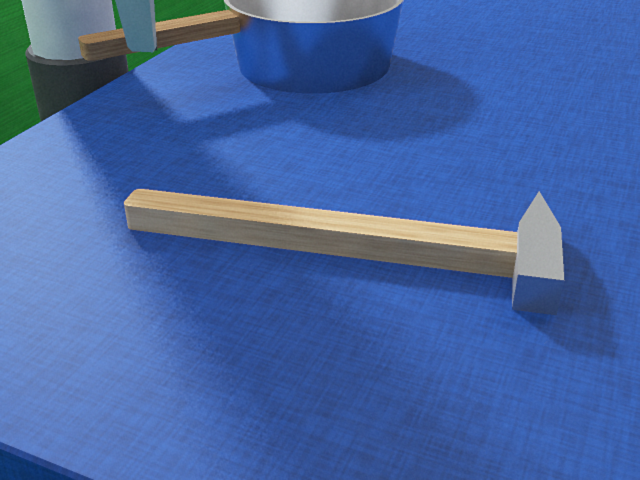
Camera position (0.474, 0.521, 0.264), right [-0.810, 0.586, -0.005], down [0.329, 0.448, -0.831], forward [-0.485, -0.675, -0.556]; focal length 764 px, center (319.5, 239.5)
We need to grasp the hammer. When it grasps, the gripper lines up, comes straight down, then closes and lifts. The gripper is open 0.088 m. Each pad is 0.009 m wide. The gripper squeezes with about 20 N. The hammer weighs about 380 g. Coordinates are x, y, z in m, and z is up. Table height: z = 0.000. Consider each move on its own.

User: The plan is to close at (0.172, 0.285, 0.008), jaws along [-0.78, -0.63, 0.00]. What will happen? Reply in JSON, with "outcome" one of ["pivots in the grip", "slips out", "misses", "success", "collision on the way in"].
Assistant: {"outcome": "success"}

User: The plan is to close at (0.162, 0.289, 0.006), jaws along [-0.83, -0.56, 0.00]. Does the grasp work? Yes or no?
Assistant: No

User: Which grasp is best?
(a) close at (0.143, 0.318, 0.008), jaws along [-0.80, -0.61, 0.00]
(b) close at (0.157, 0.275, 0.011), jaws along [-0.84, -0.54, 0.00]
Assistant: (b)

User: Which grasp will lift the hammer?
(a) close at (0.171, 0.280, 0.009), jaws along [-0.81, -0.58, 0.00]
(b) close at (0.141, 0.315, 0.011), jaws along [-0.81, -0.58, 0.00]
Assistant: (a)

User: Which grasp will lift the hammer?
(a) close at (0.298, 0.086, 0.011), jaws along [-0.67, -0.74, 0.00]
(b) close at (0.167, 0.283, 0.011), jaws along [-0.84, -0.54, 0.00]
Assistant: (b)

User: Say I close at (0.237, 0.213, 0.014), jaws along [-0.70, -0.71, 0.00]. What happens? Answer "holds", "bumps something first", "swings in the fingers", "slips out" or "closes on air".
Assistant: swings in the fingers

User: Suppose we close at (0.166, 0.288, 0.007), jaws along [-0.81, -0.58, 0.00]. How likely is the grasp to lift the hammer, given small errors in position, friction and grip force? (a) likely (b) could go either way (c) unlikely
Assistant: b
